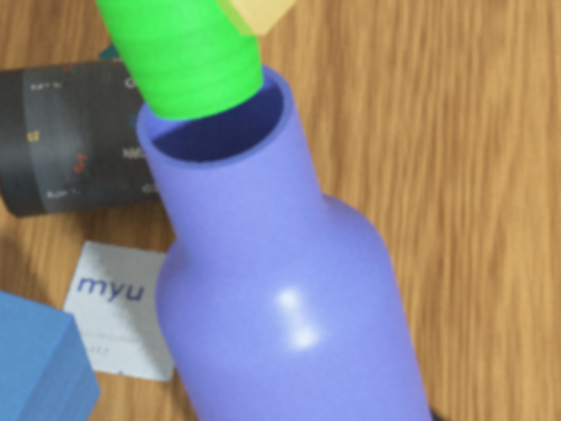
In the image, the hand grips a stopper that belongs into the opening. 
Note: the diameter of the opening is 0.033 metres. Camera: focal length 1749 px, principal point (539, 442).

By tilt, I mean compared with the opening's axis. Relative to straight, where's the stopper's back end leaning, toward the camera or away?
It's leaning away from the camera.
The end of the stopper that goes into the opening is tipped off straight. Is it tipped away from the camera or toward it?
toward
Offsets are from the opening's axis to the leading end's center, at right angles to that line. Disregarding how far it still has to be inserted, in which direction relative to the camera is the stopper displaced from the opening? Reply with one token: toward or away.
toward
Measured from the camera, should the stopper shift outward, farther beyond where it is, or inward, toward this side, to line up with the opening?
Outward
